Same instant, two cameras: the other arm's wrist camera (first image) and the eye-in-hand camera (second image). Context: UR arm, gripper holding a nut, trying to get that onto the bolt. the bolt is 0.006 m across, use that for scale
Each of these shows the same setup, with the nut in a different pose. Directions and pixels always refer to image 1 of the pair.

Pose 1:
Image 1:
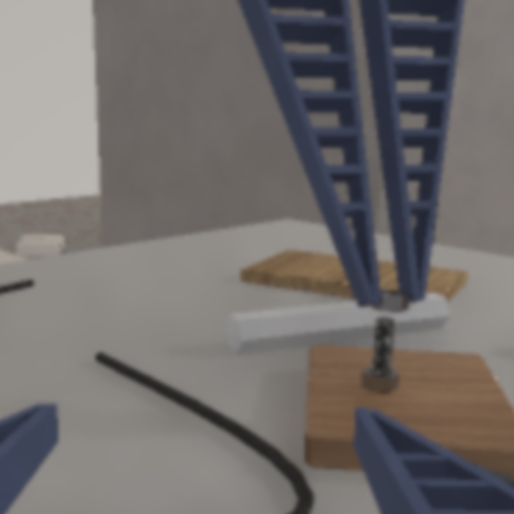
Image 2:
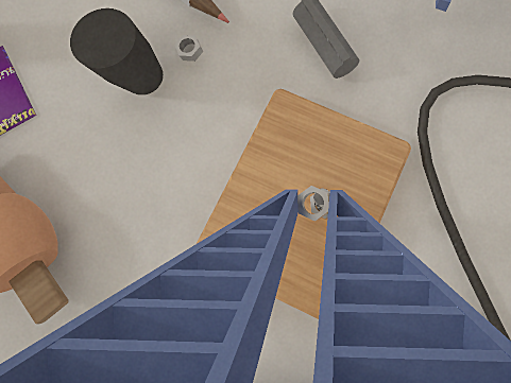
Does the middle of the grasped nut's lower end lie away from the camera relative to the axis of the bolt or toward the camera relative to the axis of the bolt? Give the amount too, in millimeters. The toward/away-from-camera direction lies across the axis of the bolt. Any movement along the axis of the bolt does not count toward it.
Away, 3.4 mm

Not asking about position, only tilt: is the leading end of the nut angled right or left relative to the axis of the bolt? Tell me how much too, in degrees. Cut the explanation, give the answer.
0°

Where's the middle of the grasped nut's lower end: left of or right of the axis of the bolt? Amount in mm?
Right, 0.7 mm

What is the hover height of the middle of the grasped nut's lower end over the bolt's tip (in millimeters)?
2.3 mm

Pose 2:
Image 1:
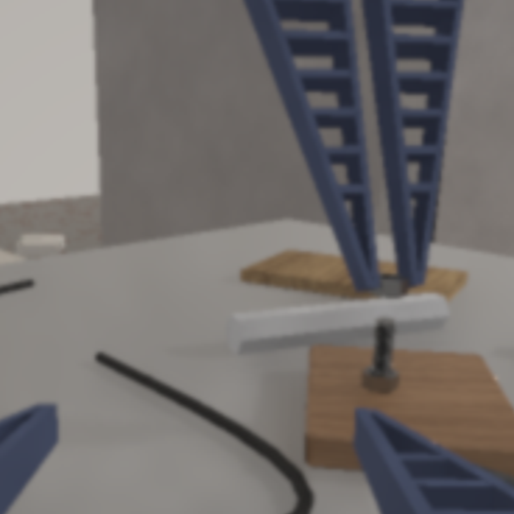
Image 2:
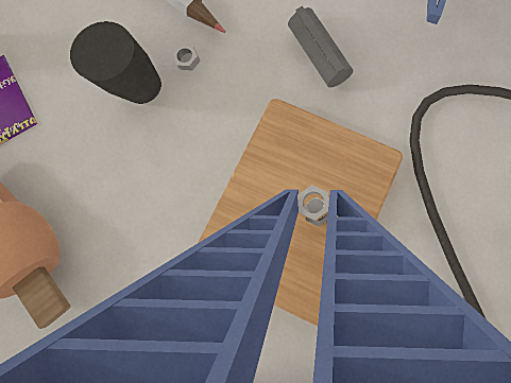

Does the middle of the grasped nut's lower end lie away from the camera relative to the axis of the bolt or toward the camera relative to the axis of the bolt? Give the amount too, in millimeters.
0.0 mm

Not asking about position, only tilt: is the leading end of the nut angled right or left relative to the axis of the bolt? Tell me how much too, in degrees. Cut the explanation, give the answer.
0°

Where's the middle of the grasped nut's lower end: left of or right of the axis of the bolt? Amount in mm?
0.0 mm

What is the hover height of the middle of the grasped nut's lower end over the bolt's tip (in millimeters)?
7.7 mm
